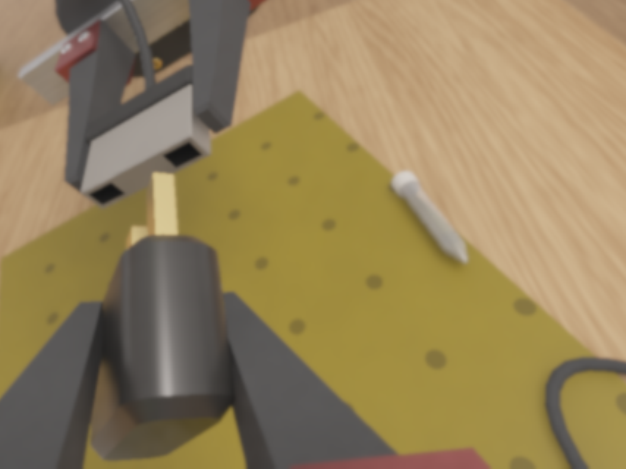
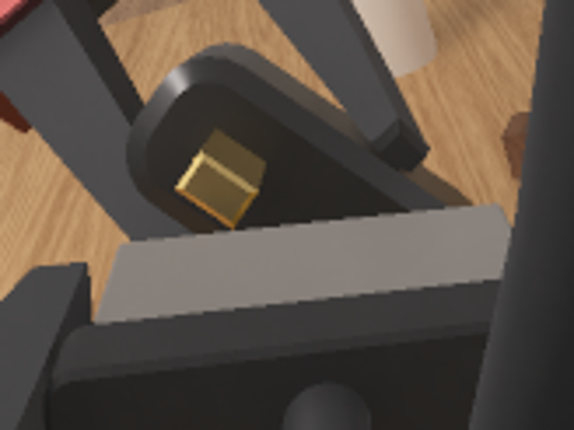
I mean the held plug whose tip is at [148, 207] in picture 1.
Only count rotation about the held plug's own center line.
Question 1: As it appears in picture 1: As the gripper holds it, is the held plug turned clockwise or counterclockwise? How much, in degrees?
clockwise, 14°
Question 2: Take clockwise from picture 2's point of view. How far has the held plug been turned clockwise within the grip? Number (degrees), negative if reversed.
-14
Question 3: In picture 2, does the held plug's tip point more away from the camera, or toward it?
toward
